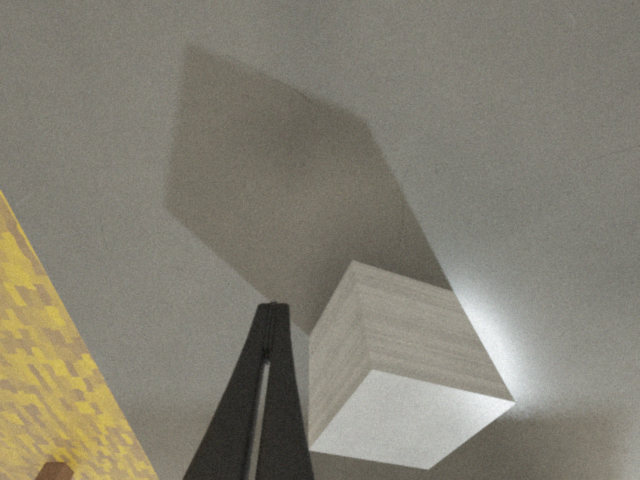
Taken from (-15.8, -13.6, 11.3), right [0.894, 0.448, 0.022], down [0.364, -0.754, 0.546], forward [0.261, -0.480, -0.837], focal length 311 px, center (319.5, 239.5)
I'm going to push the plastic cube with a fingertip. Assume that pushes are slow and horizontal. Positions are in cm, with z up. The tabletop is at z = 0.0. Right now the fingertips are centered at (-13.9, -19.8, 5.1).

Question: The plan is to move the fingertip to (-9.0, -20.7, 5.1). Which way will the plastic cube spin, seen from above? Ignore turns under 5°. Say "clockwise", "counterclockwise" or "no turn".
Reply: clockwise

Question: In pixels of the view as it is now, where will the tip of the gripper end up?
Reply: (400, 372)

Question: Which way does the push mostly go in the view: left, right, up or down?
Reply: right

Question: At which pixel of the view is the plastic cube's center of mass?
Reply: (389, 362)

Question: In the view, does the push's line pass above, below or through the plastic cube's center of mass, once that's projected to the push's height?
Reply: Above it

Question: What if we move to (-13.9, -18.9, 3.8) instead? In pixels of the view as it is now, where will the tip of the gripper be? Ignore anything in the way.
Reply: (290, 259)

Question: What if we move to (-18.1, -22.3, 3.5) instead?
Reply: (130, 285)
